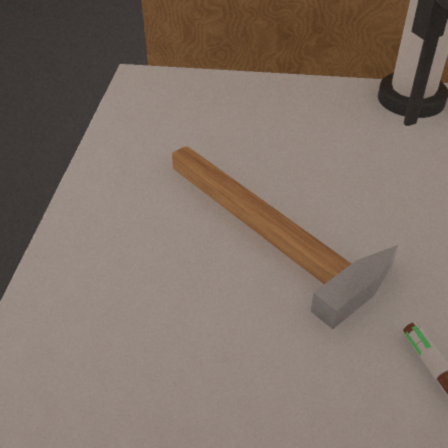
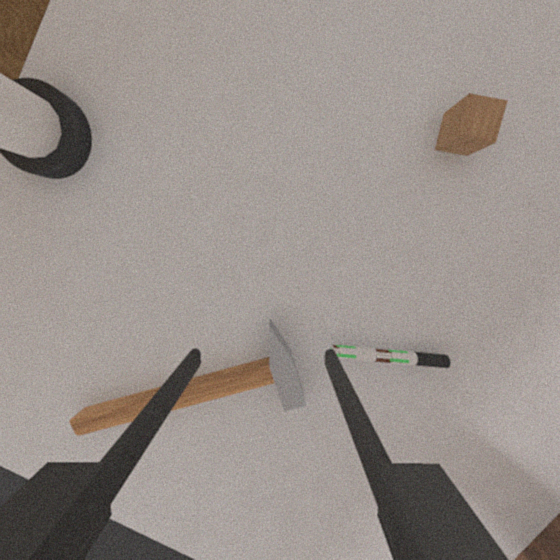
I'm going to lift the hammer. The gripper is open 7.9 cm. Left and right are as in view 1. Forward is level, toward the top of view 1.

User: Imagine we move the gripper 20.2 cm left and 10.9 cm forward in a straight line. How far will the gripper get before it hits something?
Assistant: All the way
